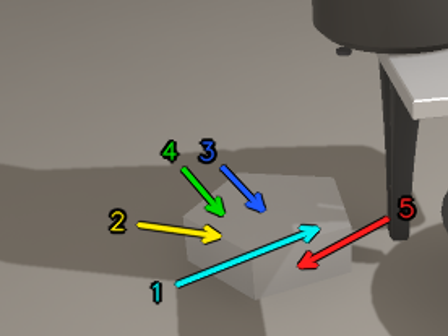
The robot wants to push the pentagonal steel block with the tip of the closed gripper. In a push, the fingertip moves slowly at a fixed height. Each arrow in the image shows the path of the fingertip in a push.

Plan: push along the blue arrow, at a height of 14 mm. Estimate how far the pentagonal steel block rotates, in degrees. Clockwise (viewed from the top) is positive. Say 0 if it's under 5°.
0
